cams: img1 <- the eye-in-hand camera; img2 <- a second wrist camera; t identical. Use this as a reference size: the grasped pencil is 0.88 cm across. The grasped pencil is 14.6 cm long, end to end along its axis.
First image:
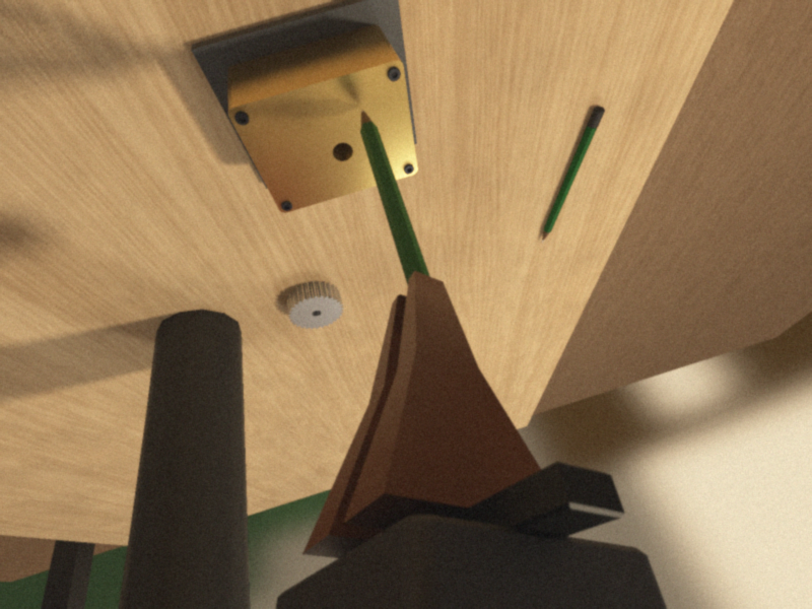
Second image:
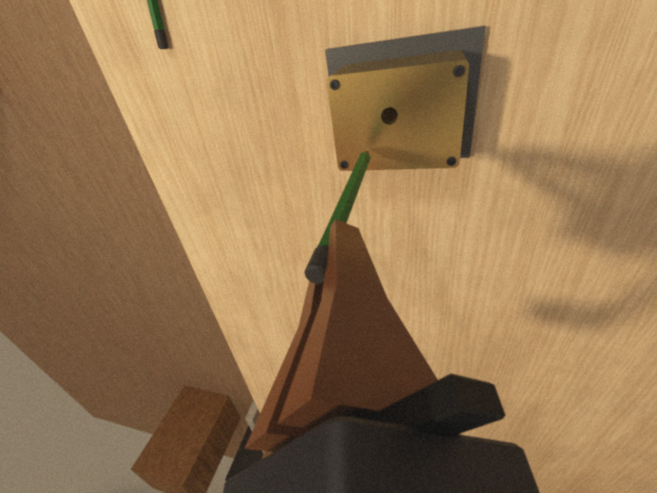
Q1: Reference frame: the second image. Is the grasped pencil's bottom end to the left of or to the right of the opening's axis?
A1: Left

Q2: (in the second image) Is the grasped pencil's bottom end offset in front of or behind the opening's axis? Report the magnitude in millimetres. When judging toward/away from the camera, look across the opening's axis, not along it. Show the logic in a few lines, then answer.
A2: The second image: leading end at [367, 149], opening at [389, 116]
The first image: leading end at [361, 108], opening at [342, 152]
Let g be the gap along the axis, d the offset away from the second image's camera, and s the offset to the right in the second image
s ≈ -4.8 mm
In the second image it looks 26.0 mm out along the axis: 0.28 g + 0.96 d + 0.03 s = 26.0
In the first image it looks -17.1 mm out along the axis: 0.54 g - 0.75 d - 0.37 s = -17.1
Solving: g = 2.0 mm, d = 26.6 mm
Answer: 26.6 mm behind

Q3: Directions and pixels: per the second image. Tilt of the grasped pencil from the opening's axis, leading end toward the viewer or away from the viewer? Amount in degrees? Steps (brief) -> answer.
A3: Leading end at [367, 149]
50 mm back along its center line: [357, 175]
If it were straight, that would be at [354, 179]
The difference has a component of 4.6 px toward the viewer
At about 1.49 px/mm, that's 4.6 / 1.49 = 3.1 mm
Its tail end leans asin(3.1 / 50) = 4° that way, so its leading end points away from the viewer
Answer: 4° away
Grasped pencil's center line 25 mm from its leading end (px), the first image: [371, 137]
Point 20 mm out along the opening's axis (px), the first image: [349, 173]
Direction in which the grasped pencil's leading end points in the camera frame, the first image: [-0.24, -0.81, 0.54]
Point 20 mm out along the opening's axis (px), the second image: [385, 125]
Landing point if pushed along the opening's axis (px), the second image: [368, 148]
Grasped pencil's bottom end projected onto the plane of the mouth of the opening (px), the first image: [360, 106]

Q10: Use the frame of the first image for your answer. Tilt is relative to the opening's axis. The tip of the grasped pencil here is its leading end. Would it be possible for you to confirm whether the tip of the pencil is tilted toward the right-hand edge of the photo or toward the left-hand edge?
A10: It is tilted toward the right-hand edge.
